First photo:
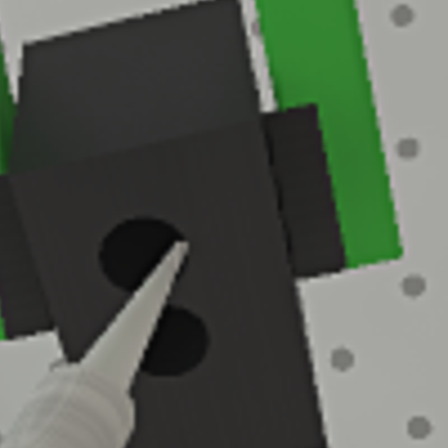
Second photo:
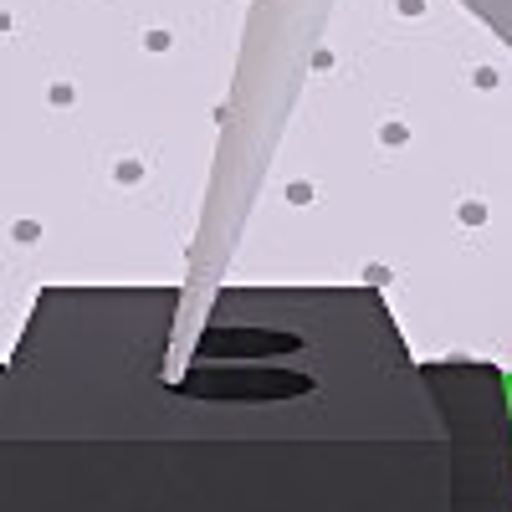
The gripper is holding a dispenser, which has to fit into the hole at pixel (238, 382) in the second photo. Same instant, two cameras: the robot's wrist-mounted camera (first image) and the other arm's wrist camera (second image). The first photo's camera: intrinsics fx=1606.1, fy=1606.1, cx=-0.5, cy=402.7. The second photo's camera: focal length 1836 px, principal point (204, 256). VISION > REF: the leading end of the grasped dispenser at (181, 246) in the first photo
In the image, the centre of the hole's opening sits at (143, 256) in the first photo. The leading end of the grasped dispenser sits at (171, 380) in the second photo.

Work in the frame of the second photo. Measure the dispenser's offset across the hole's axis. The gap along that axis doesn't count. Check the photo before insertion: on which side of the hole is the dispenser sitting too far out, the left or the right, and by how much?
The left, 5.7 mm
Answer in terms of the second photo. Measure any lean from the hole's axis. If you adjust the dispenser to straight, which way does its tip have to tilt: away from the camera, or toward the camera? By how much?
Toward the camera, 5 degrees
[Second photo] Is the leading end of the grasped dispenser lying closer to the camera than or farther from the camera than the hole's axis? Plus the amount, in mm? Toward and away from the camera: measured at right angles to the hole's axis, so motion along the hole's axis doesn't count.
closer, 0.6 mm
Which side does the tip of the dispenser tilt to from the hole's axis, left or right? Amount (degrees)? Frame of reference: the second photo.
left, 17°
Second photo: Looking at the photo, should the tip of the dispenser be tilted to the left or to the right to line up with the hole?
To the right.
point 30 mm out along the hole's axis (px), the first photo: (147, 373)
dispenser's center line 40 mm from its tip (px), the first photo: (93, 394)
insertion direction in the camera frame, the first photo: [0.06, -0.58, 0.81]
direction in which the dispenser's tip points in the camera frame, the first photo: [0.36, -0.54, 0.76]
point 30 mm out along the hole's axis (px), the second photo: (240, 22)
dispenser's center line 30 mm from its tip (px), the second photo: (280, 38)
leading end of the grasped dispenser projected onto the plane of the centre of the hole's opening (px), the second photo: (171, 384)
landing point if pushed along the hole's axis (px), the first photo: (181, 244)
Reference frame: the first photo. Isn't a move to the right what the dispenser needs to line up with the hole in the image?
No
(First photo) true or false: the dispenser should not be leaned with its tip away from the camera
true
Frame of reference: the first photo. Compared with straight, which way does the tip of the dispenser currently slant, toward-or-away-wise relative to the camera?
Away from the camera
